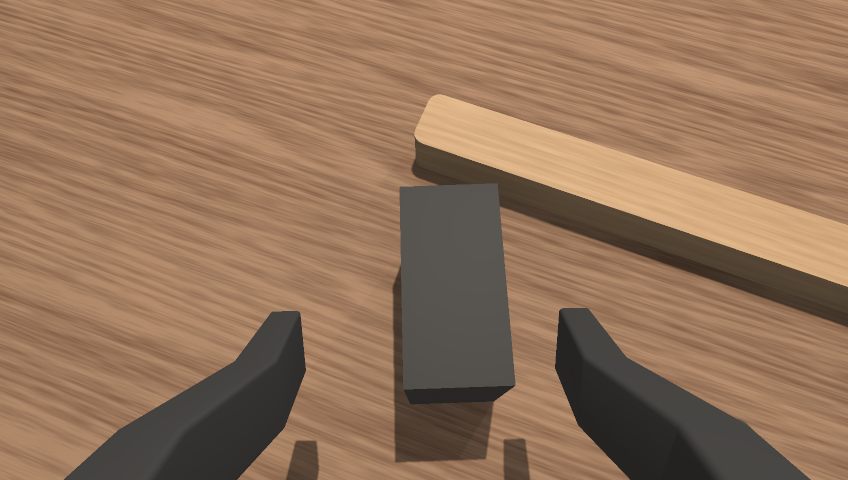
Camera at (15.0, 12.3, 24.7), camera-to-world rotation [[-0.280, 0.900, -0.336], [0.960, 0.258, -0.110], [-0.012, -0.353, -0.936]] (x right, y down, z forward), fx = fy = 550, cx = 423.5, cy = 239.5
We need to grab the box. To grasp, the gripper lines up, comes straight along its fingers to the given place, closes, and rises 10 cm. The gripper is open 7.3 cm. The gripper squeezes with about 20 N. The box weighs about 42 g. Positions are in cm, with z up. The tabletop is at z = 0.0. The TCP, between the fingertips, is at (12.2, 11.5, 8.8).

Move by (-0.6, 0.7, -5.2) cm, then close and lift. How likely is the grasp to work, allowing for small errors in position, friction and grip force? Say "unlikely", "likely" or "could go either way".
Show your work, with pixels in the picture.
Open fingertips: (354, 357) and (548, 355)
Their height above the table: 3.7 cm
Way in: clear.
The fingers overlap it by 3.1 cm from their tips.
Width at the pads: 3.5 cm
Once gripped, the pads press on it head-on.
Weight: about 42 g
Center of mass: (450, 302)
The pads can hold that.
Answer: likely
